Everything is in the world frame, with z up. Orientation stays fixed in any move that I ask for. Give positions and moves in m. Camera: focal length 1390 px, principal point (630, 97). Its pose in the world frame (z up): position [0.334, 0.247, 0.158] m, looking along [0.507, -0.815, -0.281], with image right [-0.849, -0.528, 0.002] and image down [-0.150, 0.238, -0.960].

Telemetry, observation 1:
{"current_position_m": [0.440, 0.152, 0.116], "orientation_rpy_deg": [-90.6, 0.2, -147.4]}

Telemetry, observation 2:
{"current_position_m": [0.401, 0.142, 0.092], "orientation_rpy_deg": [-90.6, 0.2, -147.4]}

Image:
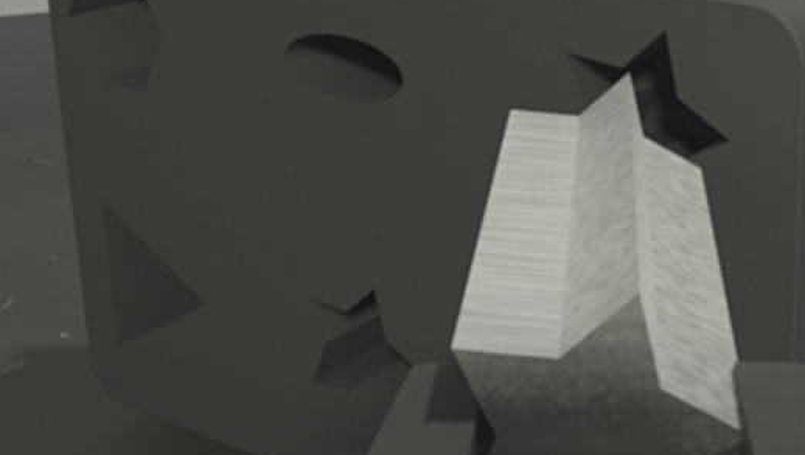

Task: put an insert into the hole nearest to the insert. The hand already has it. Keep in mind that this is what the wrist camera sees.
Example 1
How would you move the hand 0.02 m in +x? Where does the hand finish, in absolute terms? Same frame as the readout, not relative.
[0.421, 0.142, 0.092]
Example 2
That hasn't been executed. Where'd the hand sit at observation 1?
[0.440, 0.152, 0.116]
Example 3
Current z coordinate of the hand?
0.092 m
